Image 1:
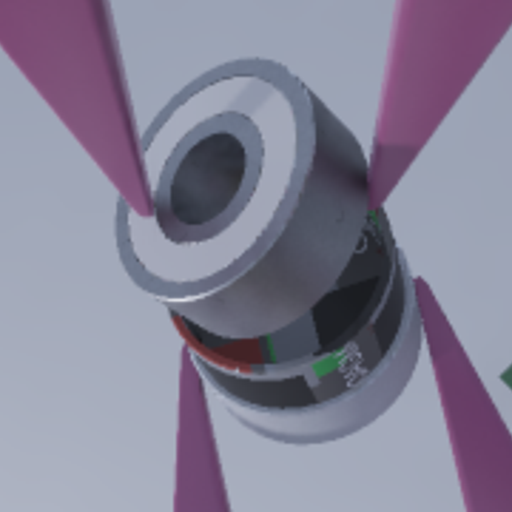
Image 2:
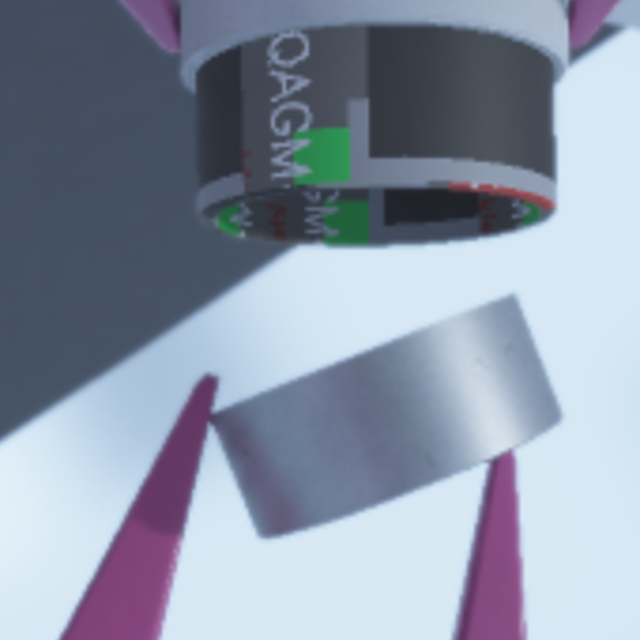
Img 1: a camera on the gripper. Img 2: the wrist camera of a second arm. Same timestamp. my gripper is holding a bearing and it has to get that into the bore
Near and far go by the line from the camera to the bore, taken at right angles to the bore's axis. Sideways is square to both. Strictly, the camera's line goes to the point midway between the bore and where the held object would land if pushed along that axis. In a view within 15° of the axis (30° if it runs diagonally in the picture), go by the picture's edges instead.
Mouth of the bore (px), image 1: [274, 262]
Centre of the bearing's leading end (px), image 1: [266, 225]
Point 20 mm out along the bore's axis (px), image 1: [243, 197]
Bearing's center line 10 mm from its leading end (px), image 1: [227, 195]
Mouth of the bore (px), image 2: [377, 220]
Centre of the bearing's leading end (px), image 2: [361, 354]
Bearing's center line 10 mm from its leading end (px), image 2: [394, 436]
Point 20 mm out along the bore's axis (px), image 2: [381, 394]
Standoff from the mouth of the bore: 15.5 mm
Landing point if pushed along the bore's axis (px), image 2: [359, 216]
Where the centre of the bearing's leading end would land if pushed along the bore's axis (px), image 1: [289, 274]

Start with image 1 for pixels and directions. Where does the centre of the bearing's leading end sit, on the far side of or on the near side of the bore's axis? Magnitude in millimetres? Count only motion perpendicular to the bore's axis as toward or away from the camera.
Near side, 3.4 mm

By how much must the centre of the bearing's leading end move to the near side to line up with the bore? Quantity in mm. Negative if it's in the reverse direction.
-3.4

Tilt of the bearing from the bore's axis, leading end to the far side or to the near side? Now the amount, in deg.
Near side, 8°

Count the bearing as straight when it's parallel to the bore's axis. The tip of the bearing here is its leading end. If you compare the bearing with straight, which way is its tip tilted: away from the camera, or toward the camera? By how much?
Toward the camera, 8 degrees

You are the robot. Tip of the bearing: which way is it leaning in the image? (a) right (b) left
a

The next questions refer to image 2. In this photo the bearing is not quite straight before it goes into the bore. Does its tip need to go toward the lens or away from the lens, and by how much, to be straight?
Away from the lens, 4°
